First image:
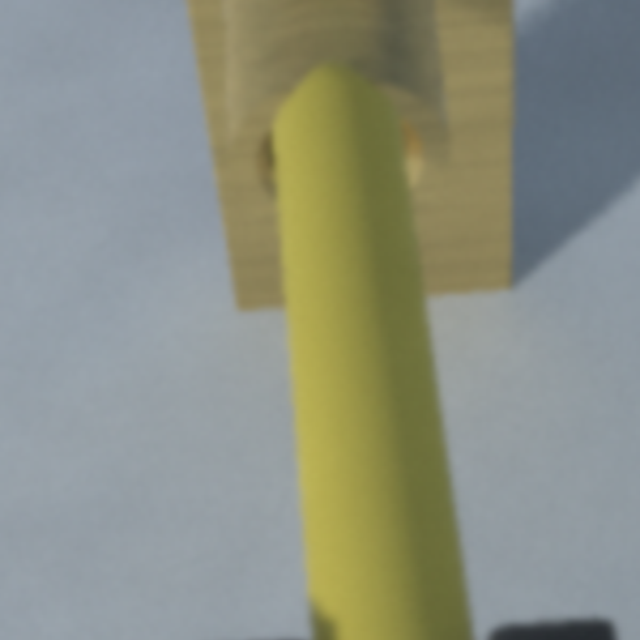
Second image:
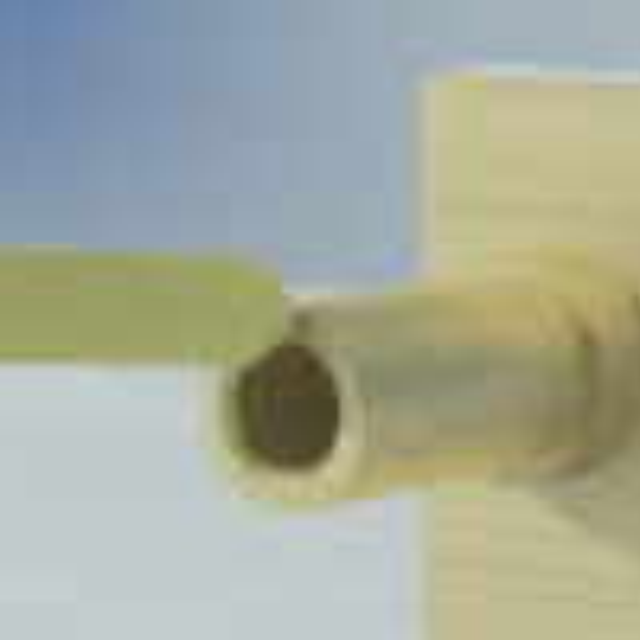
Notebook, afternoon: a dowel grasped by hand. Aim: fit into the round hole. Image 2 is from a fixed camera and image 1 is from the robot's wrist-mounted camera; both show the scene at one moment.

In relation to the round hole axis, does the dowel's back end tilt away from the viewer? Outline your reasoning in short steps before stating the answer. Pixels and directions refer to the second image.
If it were straight, the dowel would be seen about 39° from end-on
It's seen about 36° from end-on
Its back end leans 39 - 36 = 3° toward the viewer, so its tip points away from the viewer
Answer: No

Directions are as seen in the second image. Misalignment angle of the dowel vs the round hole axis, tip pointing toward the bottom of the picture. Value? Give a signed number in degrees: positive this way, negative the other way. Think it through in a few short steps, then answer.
Tip at (275, 310)
30 mm back along its center line: (60, 306)
If it were straight, that would be at (50, 347)
The difference has a component of 38.2 px toward the top of the picture
At about 12.12 px/mm, that's 38.2 / 12.12 = 3.2 mm
Its back end leans asin(3.2 / 30) = 6° that way, so its tip points toward the bottom of the picture
Answer: 6

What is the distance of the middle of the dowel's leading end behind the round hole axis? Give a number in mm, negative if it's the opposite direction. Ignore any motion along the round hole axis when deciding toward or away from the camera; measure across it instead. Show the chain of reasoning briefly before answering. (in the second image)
The second image: tip at (275, 310), round hole at (279, 410)
The first image: tip at (331, 85), round hole at (339, 161)
Let g be the gap along the axis, d the offset away from the second image's camera, and s the offset downward in the second image
s ≈ -8.6 mm
In the second image it looks -1.2 mm out along the axis: 0.63 g + 0.78 d + 0.01 s = -1.2
In the first image it looks -0.2 mm across the axis (right is positive): -0.97 d + 0.23 s = -0.2
Solving: g = 0.5 mm, d = -1.8 mm
Answer: -1.8

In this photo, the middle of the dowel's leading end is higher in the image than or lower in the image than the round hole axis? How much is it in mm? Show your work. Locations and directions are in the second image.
Tip at (275, 310), round hole at (279, 410)
Gap along the axis ≈ 0.4 mm
Pushed straight in, it lands at (278, 310)
Its miss has a component of 98.9 px toward the top of the picture
Scale that way ≈ 11.55 px/mm
Offset = 98.9 / 11.55 = 8.6 mm
Answer: 8.6 mm higher
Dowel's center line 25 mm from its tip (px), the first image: (355, 303)
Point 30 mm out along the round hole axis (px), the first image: (359, 457)
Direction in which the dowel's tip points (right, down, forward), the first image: [-0.06, -0.76, 0.65]
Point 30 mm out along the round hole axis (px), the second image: (55, 451)
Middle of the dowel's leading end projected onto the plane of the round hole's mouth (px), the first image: (331, 81)
